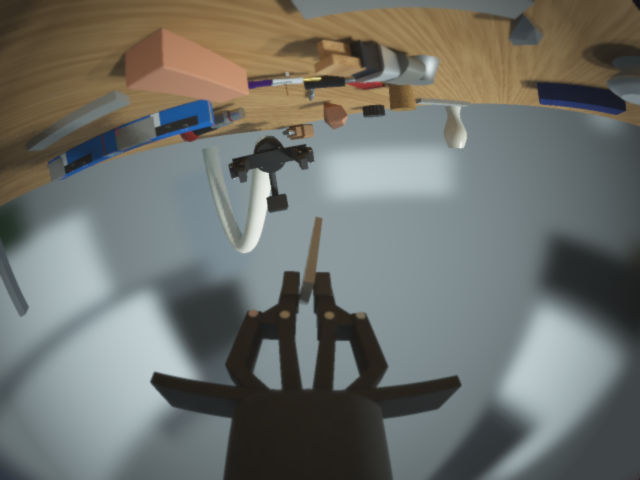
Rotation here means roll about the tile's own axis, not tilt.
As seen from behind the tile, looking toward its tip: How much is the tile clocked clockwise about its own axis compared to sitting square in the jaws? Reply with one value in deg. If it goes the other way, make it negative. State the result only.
10.3
